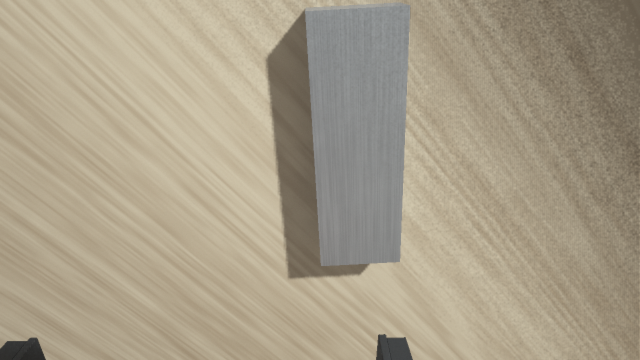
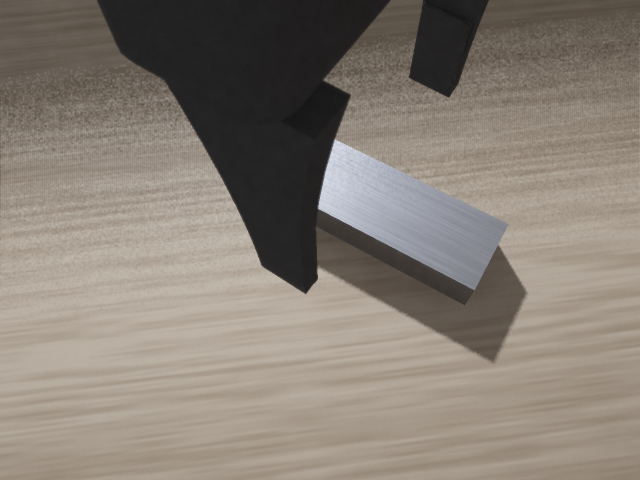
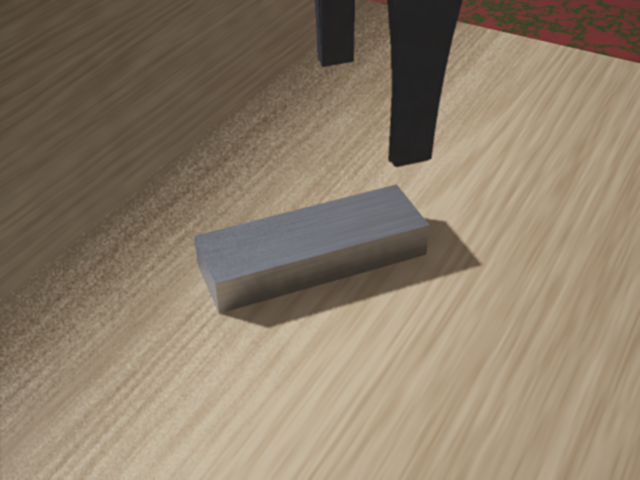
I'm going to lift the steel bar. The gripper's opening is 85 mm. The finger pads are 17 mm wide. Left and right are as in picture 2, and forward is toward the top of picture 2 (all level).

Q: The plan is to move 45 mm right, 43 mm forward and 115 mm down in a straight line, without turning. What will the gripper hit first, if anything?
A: Nothing
